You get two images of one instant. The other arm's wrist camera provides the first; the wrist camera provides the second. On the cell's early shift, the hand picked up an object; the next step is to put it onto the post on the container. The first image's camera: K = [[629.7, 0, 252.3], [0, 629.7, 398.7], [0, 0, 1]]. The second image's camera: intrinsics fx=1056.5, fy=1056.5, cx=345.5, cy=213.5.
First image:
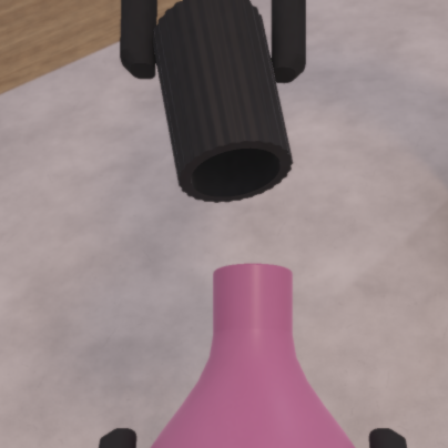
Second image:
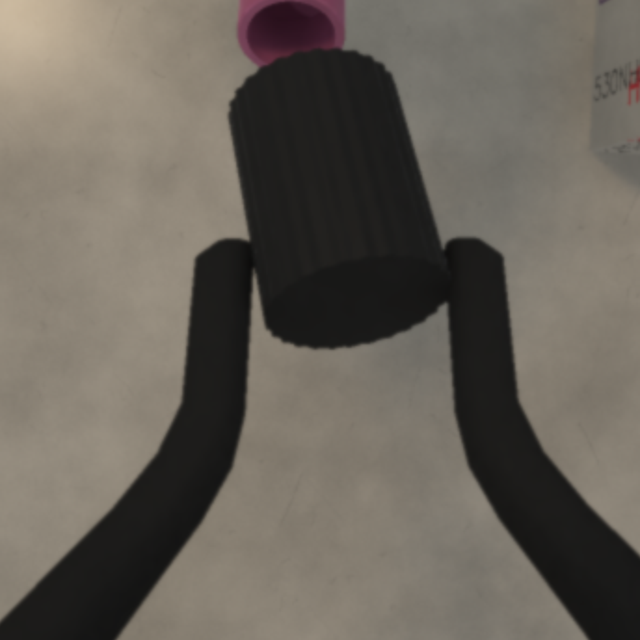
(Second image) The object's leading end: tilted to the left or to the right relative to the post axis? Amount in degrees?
10.9° left
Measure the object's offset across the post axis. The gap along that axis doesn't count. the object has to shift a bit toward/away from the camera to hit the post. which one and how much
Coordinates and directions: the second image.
away, 3.2 mm
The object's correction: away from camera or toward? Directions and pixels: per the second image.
Away from the camera.
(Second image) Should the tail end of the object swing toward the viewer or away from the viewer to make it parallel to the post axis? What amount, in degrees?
7.6° toward
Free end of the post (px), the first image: (252, 272)
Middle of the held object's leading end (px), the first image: (235, 174)
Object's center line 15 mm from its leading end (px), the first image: (219, 93)
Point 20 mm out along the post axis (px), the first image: (252, 156)
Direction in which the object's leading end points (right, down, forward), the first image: [0.19, 0.97, -0.15]
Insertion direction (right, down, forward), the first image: [0.00, 1.00, -0.01]
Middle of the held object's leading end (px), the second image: (312, 105)
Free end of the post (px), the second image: (291, 36)
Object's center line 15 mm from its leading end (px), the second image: (338, 215)
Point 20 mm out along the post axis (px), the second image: (287, 152)
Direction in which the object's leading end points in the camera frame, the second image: [-0.20, -0.83, 0.52]
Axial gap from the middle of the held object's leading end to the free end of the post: 15.7 mm
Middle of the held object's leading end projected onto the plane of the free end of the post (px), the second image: (313, 16)
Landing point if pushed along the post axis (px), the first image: (235, 267)
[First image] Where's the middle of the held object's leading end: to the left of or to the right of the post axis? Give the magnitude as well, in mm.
2.9 mm left
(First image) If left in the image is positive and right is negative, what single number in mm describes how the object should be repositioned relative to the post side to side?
-2.9 mm
